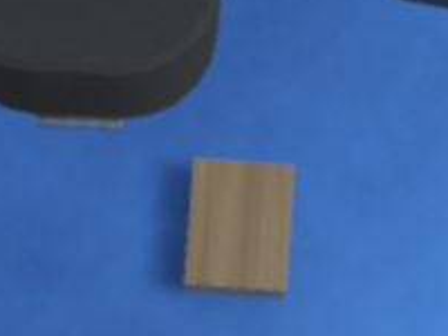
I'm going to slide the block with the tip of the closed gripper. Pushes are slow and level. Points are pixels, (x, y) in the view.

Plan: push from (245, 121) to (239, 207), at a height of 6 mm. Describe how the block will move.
It slides along with almost no turn.
